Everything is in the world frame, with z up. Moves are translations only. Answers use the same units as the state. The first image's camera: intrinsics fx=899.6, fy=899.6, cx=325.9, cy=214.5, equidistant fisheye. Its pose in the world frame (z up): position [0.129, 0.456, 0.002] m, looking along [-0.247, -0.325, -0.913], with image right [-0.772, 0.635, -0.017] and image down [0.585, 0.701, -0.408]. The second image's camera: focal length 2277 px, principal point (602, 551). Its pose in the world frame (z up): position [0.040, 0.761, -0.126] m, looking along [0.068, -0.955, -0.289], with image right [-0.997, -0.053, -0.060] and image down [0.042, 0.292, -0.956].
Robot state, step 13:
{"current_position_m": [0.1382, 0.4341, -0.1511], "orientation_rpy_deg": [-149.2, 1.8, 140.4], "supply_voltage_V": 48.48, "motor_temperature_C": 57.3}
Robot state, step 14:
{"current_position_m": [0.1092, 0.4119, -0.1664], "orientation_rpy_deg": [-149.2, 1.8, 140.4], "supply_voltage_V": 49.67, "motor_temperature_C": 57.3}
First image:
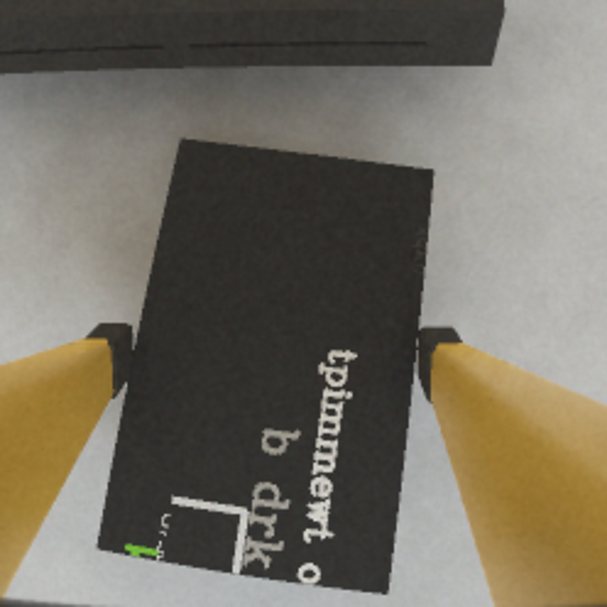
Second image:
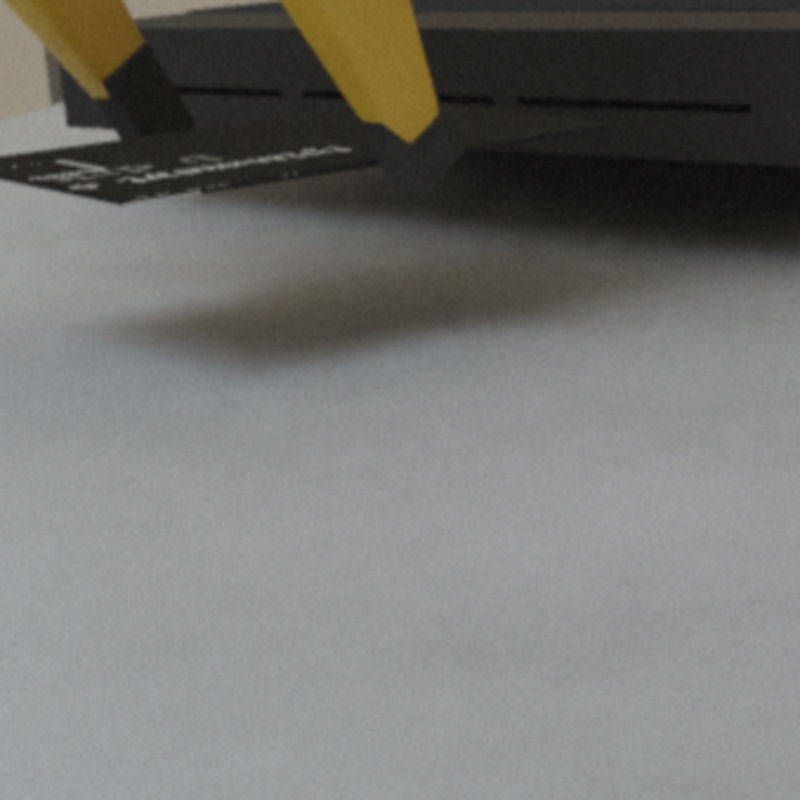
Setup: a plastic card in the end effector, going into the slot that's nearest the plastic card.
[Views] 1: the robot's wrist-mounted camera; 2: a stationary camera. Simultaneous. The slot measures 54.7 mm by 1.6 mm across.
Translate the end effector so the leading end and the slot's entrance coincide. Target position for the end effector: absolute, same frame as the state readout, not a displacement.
[0.0905, 0.3892, -0.1684]
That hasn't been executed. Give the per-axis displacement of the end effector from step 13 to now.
[-0.0290, -0.0222, -0.0153]
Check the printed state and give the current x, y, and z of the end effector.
[0.1092, 0.4119, -0.1664]
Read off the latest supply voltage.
49.67 V
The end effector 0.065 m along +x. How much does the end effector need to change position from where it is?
[0.0650, 0.0000, 0.0000]
